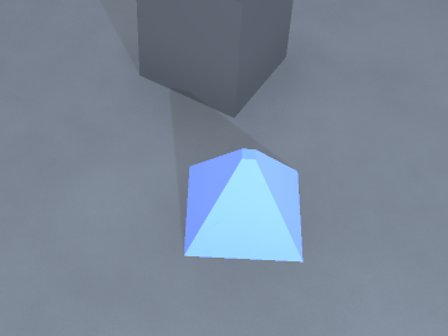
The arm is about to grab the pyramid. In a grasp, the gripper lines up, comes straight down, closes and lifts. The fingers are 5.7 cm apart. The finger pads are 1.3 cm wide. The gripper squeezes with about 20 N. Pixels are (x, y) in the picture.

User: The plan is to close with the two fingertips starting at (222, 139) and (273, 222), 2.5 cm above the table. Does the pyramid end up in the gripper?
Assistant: No.
